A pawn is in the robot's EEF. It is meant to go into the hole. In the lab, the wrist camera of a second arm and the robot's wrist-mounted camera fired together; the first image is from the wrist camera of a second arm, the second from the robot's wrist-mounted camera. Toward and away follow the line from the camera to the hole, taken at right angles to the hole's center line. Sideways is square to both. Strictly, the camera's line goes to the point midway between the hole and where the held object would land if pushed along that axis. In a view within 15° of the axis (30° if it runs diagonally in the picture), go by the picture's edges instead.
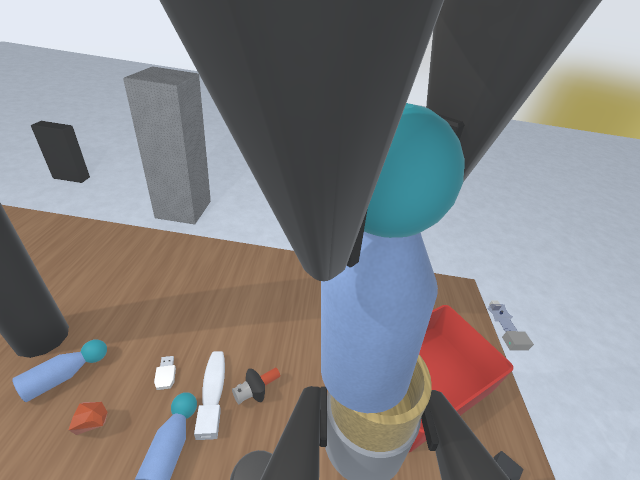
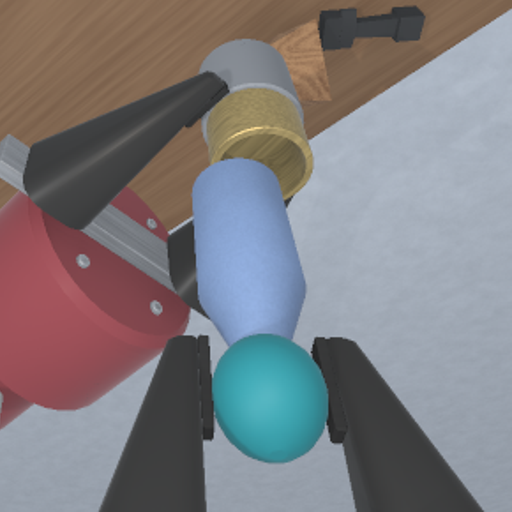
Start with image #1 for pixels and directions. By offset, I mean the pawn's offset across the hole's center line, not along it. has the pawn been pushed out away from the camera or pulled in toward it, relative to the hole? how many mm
pulled in toward the camera, 7.9 mm

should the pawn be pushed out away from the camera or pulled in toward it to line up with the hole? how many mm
pushed out away from the camera, 7.9 mm

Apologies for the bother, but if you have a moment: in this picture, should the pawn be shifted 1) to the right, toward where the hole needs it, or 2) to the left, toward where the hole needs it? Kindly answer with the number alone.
1

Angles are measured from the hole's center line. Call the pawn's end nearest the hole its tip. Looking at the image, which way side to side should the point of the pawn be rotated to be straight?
Left

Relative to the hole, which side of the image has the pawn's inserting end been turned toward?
Right
